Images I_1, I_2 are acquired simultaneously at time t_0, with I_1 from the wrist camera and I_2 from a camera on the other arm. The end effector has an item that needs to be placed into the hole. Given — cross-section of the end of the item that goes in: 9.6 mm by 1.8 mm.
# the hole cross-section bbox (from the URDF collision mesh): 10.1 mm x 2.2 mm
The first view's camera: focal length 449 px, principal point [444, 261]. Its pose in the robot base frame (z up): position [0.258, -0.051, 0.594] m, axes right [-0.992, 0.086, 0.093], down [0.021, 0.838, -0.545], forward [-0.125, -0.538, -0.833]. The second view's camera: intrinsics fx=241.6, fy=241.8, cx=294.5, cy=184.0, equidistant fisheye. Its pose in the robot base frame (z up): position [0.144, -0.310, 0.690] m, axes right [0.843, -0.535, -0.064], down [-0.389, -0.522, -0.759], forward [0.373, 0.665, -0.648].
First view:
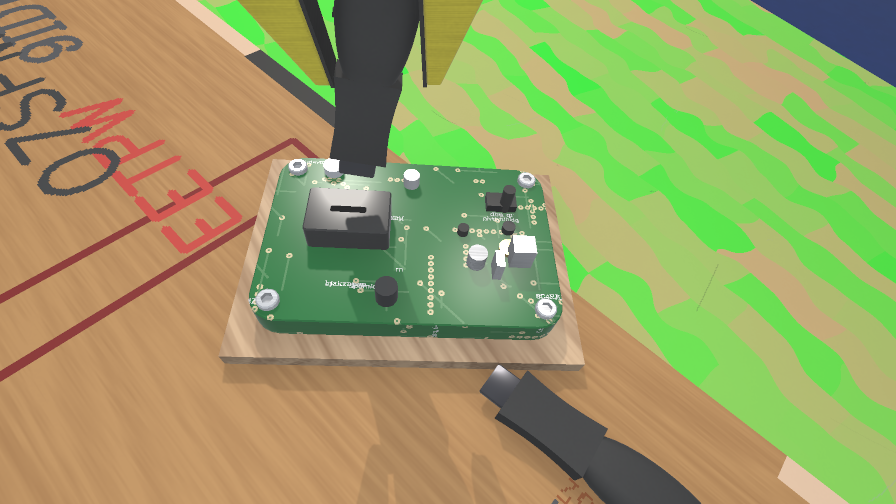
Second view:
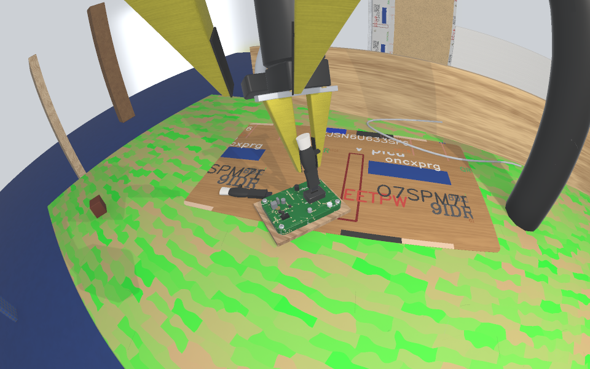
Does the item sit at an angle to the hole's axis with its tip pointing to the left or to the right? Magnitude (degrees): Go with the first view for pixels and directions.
Left, 9 degrees
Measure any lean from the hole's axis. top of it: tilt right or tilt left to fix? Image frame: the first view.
left
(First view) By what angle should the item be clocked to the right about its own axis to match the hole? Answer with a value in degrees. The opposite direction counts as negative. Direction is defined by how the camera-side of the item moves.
-1
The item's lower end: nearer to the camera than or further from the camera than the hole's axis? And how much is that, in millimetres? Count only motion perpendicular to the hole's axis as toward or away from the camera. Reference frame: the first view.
Further, 4.9 mm
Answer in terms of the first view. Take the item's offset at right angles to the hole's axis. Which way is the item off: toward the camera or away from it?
Away from the camera, 4.9 mm.
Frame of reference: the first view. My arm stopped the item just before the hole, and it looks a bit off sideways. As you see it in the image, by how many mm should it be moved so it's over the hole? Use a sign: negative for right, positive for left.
+3.3 mm
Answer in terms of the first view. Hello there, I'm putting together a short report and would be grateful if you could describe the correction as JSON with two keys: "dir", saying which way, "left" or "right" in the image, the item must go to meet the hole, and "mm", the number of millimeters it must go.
{"dir": "left", "mm": 3.3}
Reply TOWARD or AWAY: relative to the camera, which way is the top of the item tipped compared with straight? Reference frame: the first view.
TOWARD
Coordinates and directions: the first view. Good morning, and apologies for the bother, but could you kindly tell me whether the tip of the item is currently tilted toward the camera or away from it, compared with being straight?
Away
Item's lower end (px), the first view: [356, 173]
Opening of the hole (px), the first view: [348, 209]
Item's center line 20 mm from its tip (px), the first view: [363, 116]
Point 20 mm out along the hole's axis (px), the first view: [341, 156]
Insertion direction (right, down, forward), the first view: [-0.09, 0.54, 0.83]
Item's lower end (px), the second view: [315, 189]
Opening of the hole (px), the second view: [314, 191]
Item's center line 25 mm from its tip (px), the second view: [311, 173]
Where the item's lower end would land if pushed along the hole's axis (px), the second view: [315, 195]
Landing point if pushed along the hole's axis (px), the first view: [358, 194]
